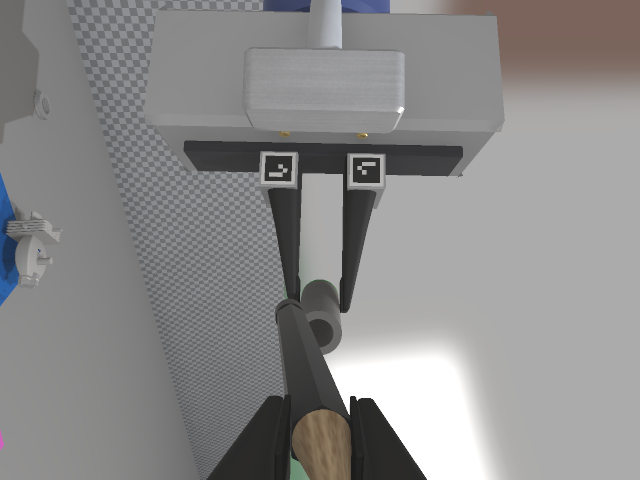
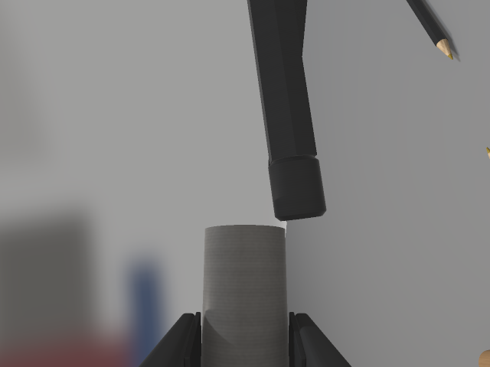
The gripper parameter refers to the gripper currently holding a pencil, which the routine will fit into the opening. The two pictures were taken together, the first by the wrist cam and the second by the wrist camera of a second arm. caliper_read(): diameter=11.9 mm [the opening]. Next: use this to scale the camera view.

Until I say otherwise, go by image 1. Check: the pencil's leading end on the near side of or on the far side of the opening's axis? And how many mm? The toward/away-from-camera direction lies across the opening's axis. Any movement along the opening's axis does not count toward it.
near side, 8 mm

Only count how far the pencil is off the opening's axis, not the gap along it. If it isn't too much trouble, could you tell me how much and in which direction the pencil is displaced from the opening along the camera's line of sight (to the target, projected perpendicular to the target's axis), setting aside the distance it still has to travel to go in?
8 mm toward the camera

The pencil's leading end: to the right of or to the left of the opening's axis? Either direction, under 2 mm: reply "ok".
left

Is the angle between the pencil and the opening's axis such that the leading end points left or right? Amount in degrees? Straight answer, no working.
left, 6.4 degrees

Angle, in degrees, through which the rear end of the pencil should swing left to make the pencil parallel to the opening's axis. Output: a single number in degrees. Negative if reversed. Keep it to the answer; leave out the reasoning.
6.4

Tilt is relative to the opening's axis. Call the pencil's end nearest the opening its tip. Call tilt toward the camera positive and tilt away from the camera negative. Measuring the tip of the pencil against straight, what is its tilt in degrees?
-9.2°

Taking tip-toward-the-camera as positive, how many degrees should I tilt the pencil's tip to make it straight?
9.2 degrees
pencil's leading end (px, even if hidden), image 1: [288, 312]
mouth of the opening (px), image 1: [318, 333]
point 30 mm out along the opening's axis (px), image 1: [317, 368]
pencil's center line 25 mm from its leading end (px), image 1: [292, 326]
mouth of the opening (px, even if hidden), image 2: [245, 229]
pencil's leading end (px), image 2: [301, 218]
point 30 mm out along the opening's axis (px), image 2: [245, 111]
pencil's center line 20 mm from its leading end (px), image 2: [287, 125]
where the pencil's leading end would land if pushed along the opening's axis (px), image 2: [301, 224]
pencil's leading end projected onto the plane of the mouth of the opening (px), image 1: [289, 310]
